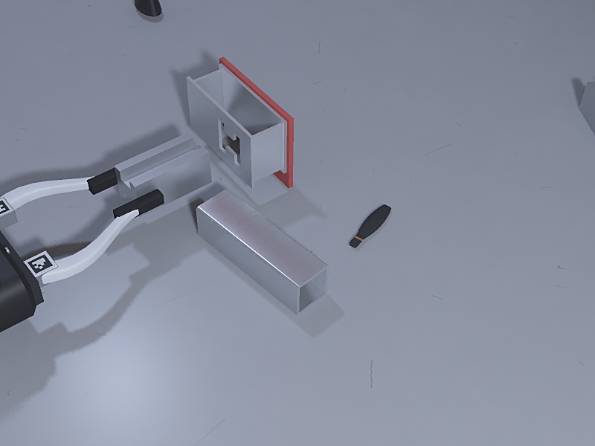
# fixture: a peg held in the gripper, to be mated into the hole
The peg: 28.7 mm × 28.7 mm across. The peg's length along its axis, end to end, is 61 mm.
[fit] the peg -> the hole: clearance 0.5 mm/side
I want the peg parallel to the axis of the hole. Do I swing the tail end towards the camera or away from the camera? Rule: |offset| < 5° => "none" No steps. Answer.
none

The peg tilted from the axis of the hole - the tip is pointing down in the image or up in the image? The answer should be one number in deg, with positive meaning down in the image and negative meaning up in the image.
-1

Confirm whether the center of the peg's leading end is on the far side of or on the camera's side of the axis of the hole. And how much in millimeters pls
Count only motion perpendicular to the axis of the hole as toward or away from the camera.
2.4 mm to the camera's side

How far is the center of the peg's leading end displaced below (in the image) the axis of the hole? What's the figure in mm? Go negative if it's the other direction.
0.5

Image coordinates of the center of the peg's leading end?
(199, 157)

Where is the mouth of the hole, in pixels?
(229, 143)

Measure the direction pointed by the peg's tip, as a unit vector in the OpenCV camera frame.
[0.79, -0.43, 0.44]

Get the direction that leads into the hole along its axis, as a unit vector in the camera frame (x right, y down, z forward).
[0.81, -0.41, 0.42]

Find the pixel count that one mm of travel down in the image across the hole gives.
1.3

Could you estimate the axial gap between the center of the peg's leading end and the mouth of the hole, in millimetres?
27.3

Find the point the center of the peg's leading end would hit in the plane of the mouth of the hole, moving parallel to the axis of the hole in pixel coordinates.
(230, 143)

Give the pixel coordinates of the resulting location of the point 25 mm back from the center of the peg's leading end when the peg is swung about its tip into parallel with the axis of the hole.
(170, 170)
